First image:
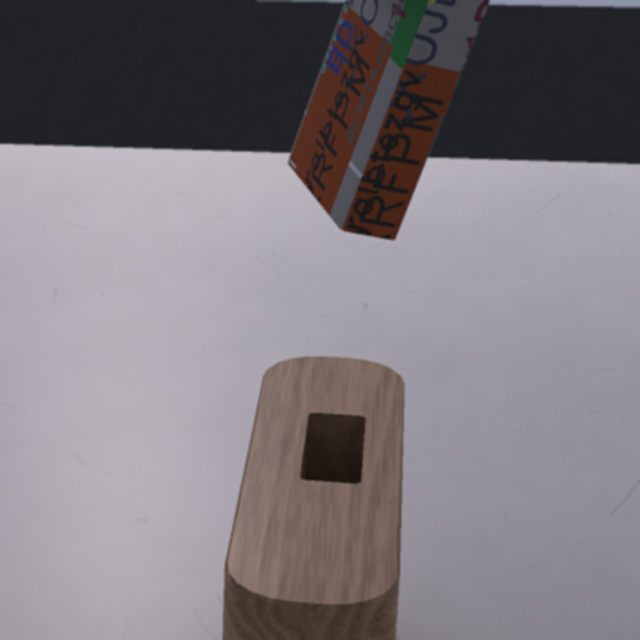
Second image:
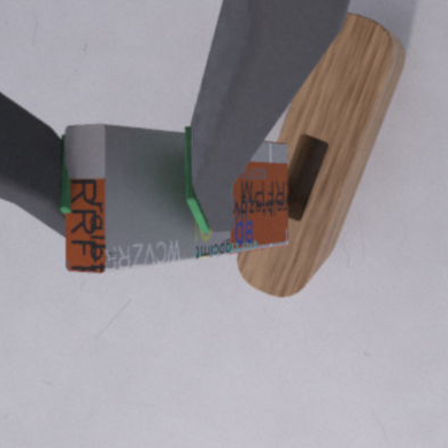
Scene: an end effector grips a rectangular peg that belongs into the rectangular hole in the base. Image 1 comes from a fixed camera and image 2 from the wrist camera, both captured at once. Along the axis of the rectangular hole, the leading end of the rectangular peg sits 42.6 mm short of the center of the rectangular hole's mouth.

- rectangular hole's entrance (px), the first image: (333, 446)
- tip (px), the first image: (339, 199)
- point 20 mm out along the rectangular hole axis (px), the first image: (339, 333)
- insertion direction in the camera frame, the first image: [0.02, 0.93, 0.38]
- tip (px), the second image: (271, 194)
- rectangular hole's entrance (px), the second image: (300, 177)
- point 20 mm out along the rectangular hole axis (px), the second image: (286, 185)
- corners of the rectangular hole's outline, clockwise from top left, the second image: (301, 132), (329, 143), (300, 222), (272, 211)
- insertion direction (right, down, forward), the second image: [0.20, -0.12, 0.97]
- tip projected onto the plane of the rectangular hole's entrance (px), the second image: (305, 176)
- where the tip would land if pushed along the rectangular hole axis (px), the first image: (326, 448)

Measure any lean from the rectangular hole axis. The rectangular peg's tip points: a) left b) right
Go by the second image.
b

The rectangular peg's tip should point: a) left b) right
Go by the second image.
a

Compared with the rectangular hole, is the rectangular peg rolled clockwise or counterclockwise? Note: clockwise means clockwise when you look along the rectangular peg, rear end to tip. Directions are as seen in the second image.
counterclockwise

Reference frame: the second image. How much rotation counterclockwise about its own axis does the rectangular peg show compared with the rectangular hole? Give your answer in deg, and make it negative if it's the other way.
23.2

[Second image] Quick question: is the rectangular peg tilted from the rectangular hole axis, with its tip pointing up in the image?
no

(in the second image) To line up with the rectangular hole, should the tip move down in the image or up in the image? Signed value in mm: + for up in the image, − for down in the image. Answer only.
-0.5

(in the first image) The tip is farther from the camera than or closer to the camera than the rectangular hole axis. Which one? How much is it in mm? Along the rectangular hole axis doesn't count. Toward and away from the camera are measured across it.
closer, 1.0 mm

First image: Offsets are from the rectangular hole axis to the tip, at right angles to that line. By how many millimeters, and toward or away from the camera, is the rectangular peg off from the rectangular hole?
1.0 mm toward the camera.
